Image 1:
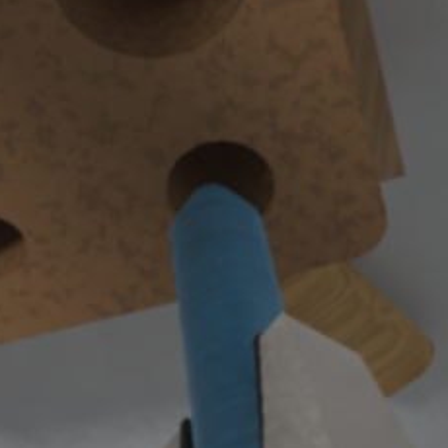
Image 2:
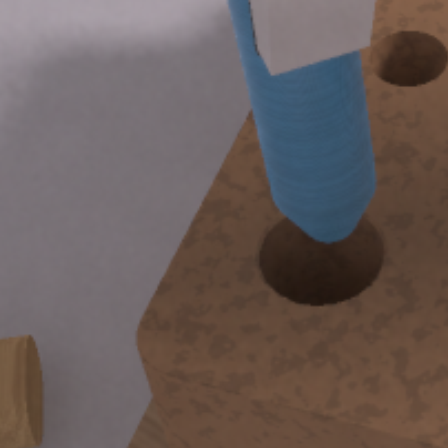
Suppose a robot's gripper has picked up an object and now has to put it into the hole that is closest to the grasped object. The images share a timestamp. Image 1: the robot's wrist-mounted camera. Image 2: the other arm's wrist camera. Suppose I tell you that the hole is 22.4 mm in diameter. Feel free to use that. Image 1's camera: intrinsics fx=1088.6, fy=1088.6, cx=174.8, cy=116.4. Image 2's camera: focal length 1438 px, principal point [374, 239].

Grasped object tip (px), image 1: [211, 204]
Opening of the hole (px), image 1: [220, 189]
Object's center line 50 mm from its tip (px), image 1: [241, 371]
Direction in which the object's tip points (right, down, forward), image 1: [-0.07, -0.46, 0.89]
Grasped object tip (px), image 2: [330, 220]
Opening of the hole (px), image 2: [321, 252]
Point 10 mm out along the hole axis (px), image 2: [317, 216]
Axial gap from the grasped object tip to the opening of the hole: 7.4 mm
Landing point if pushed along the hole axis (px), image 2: [333, 246]
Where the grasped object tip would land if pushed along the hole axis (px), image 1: [210, 185]
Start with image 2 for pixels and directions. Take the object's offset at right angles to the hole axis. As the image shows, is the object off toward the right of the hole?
Yes
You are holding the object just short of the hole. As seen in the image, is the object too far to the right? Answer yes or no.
Yes
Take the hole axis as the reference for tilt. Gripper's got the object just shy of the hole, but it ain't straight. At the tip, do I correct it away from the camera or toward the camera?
Toward
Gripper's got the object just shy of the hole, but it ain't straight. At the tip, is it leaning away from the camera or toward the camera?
Away
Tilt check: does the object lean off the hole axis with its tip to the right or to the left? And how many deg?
Right, 2°
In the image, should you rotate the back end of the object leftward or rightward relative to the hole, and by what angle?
Rightward, 2°
